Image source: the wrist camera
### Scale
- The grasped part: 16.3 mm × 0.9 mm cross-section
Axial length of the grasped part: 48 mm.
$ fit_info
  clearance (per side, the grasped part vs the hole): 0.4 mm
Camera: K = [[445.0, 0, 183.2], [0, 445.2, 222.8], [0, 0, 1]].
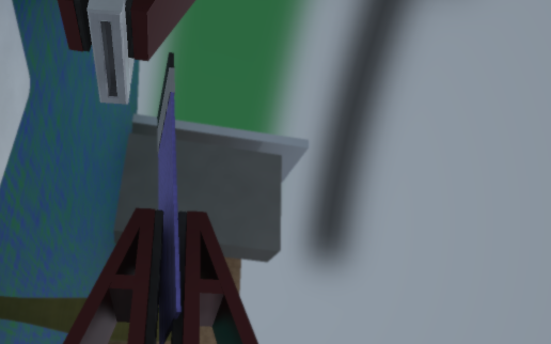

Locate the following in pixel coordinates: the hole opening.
[109, 63]
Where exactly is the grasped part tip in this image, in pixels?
[164, 87]
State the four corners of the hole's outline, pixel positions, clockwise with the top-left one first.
[100, 22], [110, 22], [117, 97], [108, 97]
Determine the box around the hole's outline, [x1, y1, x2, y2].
[100, 22, 117, 97]
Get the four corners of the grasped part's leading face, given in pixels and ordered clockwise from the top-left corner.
[168, 52], [173, 52], [161, 117], [157, 116]
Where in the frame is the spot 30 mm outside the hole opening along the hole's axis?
[86, 196]
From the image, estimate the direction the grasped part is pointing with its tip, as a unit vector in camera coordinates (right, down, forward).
[-0.03, -0.86, 0.51]
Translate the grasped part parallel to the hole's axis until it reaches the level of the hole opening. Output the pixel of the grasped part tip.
[165, 83]
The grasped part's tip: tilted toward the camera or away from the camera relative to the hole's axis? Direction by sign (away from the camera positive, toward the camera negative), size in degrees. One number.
1
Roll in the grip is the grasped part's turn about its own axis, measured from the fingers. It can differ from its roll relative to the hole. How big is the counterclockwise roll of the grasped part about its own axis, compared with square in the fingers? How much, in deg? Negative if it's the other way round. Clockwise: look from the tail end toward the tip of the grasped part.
-7
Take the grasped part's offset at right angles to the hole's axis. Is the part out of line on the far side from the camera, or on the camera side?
On the far side from the camera, 3 mm.
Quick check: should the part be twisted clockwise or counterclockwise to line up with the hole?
counterclockwise
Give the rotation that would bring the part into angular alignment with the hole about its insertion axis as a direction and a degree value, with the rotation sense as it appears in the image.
anticlockwise 7 deg
